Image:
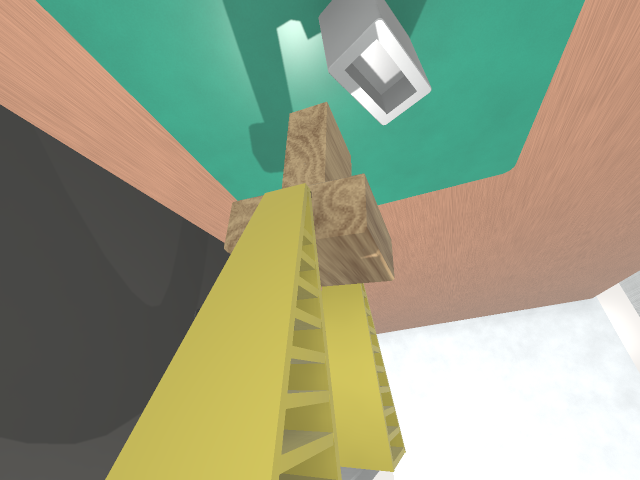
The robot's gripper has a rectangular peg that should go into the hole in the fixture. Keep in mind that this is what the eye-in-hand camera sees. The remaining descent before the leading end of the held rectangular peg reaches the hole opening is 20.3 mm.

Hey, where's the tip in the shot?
[322, 136]
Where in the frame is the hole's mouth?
[382, 81]
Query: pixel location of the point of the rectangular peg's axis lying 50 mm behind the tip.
[319, 236]
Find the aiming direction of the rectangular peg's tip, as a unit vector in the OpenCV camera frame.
[0.03, -0.90, 0.43]
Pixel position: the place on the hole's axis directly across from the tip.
[391, 110]
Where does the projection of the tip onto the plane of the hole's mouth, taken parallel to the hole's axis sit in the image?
[318, 107]
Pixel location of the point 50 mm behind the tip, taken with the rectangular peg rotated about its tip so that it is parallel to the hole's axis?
[336, 232]
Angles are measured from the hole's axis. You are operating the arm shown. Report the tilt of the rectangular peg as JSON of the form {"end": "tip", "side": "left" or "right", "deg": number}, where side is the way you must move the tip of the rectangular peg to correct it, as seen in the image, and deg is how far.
{"end": "tip", "side": "left", "deg": 7.8}
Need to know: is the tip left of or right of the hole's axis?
left
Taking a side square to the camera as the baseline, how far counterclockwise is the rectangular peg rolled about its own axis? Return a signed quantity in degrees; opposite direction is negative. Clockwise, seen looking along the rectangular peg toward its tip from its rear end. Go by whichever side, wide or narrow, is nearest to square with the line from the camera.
22.8
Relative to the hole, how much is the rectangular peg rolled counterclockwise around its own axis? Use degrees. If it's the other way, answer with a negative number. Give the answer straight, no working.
-22.5
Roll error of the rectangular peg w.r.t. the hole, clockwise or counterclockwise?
clockwise
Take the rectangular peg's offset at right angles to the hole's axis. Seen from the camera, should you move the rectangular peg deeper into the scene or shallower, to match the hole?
Shallower
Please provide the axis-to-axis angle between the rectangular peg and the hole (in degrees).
7.8°
